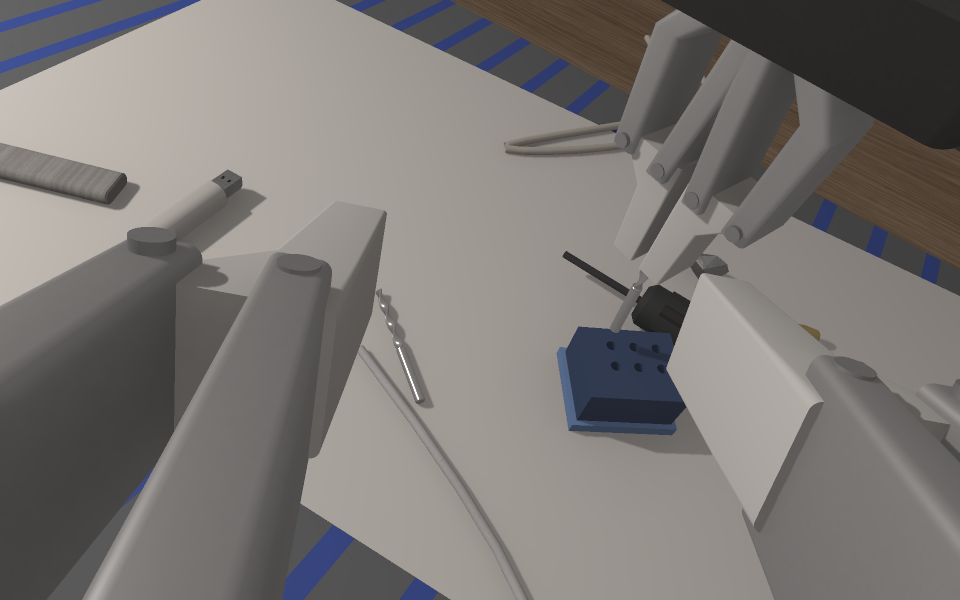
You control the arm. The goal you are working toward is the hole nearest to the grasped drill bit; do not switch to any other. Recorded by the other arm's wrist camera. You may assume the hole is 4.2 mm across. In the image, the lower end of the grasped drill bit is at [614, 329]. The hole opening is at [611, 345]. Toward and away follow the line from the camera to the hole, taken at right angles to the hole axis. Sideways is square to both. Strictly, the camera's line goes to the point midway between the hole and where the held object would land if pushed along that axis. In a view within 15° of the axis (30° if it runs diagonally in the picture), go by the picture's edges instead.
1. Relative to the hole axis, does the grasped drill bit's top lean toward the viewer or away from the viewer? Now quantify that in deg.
Away, 1 deg

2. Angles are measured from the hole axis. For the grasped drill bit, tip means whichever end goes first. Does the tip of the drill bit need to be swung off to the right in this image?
No.

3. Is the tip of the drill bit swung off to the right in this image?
Yes.
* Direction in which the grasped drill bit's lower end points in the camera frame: [-0.17, 0.65, 0.74]

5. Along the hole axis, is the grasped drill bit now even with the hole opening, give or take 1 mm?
No
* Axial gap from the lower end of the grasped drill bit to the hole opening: 8.3 mm
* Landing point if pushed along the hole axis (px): [607, 341]
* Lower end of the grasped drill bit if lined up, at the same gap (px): [619, 333]
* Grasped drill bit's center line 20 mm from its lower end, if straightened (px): [633, 296]
